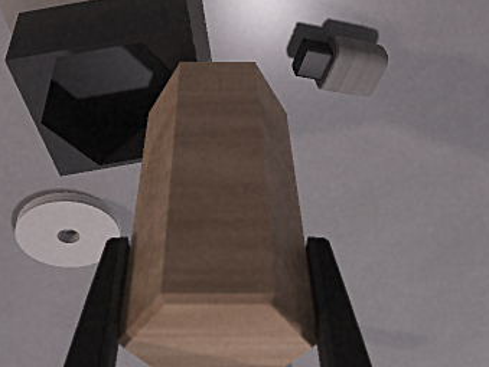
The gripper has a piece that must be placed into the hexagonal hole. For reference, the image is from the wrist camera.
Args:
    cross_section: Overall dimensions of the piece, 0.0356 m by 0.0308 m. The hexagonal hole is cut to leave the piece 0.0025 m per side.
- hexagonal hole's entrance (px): (118, 109)
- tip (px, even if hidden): (217, 110)
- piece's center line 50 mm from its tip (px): (217, 267)
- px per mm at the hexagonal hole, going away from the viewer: 3.1
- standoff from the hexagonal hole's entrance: 2.9 mm
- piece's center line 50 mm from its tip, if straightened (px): (246, 264)
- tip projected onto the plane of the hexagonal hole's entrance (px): (216, 103)
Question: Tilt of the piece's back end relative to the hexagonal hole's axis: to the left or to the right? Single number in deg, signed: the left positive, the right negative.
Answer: 7
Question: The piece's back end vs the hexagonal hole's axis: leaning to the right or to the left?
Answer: left
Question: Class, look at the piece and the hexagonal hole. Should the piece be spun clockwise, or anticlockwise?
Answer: anticlockwise
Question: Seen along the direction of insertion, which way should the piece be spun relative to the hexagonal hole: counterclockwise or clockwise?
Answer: It should be spun counterclockwise.
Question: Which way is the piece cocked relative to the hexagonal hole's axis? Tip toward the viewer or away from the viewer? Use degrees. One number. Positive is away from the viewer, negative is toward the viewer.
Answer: -1
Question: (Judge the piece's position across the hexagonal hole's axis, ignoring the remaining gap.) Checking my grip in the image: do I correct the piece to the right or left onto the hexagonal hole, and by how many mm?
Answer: Left, 25.5 mm
